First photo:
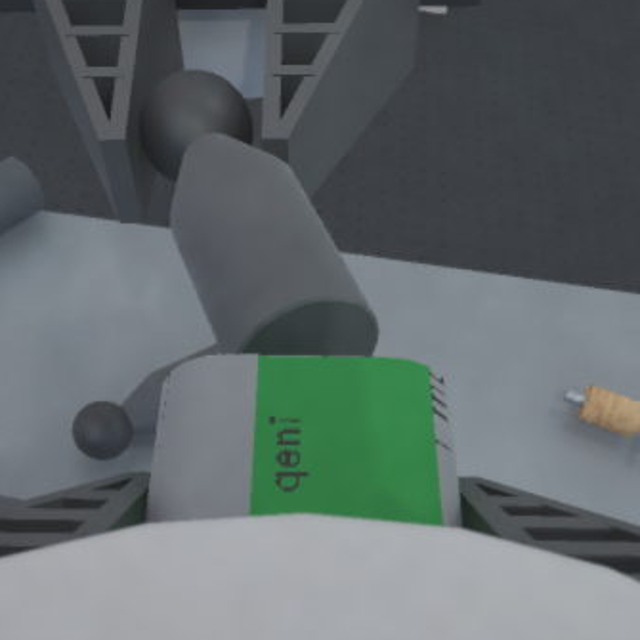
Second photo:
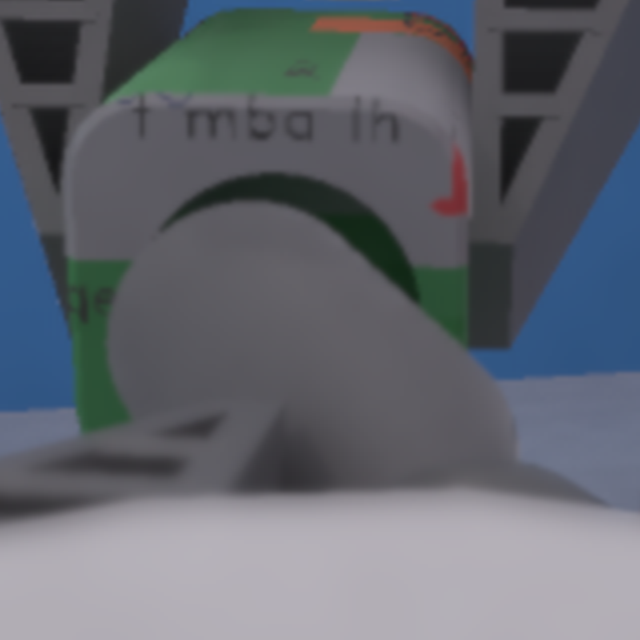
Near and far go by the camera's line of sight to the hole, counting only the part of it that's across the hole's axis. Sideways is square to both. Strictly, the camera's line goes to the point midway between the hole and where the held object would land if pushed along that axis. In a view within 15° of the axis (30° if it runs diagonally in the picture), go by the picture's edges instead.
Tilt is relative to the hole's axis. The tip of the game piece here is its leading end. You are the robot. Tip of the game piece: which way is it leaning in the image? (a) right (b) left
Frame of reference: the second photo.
b

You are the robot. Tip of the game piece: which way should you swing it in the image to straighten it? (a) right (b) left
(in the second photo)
a

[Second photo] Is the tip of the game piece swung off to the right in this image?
No.

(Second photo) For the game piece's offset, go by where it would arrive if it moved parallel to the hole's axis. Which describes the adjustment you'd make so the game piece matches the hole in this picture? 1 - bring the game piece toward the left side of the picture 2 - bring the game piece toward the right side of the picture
2

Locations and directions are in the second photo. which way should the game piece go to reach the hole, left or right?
right

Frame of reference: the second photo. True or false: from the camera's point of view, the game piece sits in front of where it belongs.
True
